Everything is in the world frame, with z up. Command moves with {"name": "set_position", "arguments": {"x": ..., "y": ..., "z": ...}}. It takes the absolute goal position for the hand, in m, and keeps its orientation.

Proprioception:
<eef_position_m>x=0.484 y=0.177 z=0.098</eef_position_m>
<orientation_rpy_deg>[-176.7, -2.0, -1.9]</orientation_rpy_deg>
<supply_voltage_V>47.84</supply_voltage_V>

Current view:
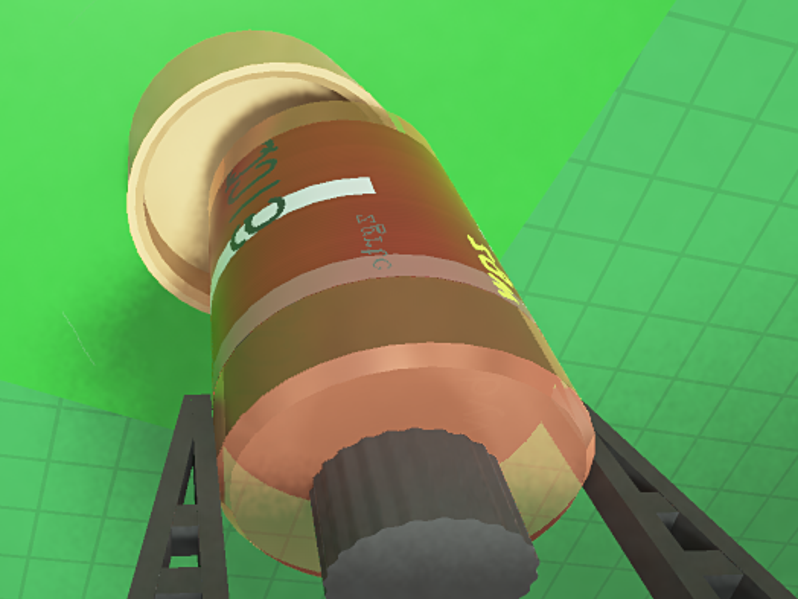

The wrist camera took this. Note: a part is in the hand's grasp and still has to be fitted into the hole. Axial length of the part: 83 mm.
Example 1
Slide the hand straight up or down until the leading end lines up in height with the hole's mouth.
{"name": "set_position", "arguments": {"x": 0.484, "y": 0.177, "z": 0.091}}
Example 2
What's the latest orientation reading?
[-176.7, -2.0, -1.9]
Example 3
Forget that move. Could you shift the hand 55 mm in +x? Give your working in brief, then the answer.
Now at x=0.484 y=0.177 z=0.098
Move by x=0.055 y=0.000 z=0.000
x: 0.484 + 0.055 = 0.539
y: 0.177 + 0.000 = 0.177
z: 0.098 + 0.000 = 0.098
So: {"name": "set_position", "arguments": {"x": 0.539, "y": 0.177, "z": 0.098}}
